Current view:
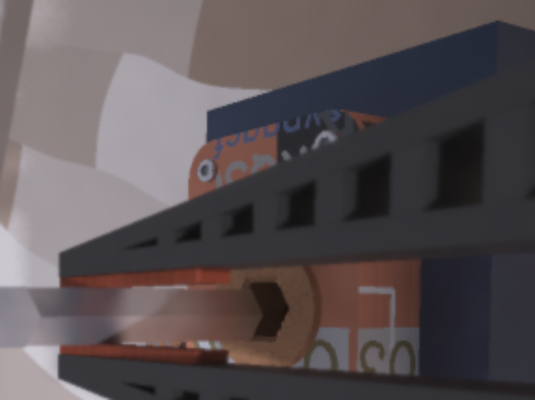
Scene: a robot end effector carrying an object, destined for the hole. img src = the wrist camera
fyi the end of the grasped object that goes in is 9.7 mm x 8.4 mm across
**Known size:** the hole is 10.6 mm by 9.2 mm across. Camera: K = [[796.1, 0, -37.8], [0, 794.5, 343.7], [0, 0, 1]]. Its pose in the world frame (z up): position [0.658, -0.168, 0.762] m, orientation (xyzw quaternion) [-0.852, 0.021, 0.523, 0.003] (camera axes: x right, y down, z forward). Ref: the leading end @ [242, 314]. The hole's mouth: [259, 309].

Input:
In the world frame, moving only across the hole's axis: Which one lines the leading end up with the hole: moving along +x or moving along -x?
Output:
+x
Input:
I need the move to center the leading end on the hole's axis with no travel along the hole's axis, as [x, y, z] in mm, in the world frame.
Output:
[2.2, 0.8, 0.0]
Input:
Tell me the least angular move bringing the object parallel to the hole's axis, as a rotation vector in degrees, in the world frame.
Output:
[0, 0, 0]
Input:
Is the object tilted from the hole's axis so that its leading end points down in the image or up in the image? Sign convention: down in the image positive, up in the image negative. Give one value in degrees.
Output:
0
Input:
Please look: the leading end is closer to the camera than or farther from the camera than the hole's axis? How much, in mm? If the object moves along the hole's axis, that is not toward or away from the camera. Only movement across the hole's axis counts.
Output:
Farther, 2 mm
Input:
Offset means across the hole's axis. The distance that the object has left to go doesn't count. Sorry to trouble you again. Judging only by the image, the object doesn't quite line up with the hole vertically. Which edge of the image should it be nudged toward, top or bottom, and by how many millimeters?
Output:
Top, 1 mm
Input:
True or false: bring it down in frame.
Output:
False
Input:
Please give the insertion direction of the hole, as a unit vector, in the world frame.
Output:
[0.00, 0.00, -1.00]
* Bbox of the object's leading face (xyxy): [225, 293, 260, 336]
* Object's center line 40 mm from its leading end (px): [43, 316]
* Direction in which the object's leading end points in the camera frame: [0.89, -0.02, 0.45]
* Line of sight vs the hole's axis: 43 deg
